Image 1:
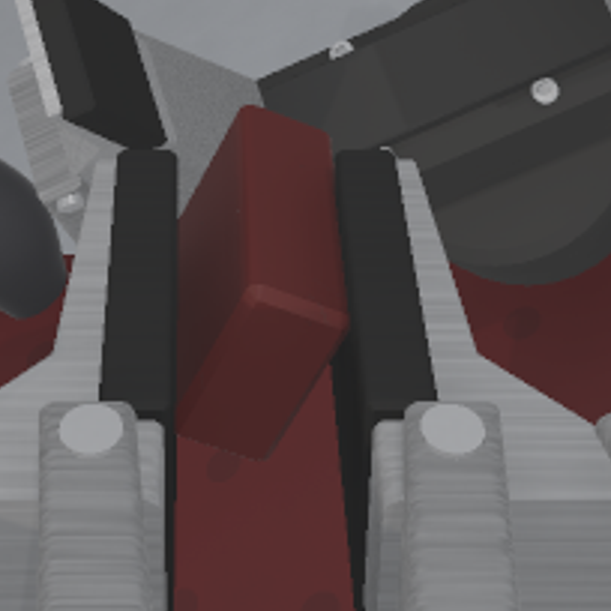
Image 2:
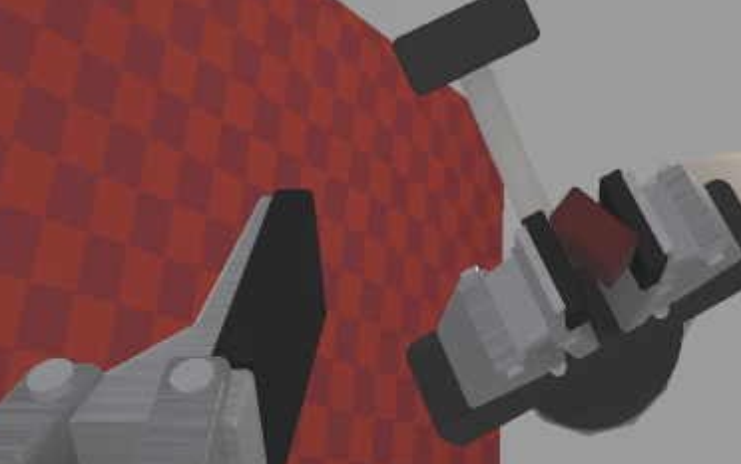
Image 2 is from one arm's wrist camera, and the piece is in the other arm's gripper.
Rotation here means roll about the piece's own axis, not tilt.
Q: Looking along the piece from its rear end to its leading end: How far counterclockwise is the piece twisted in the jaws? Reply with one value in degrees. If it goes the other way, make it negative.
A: -24
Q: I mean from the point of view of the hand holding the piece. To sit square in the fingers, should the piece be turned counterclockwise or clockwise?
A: counterclockwise
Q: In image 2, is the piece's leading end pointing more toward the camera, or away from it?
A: toward
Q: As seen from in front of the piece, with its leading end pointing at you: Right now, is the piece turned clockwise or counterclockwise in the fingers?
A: counterclockwise
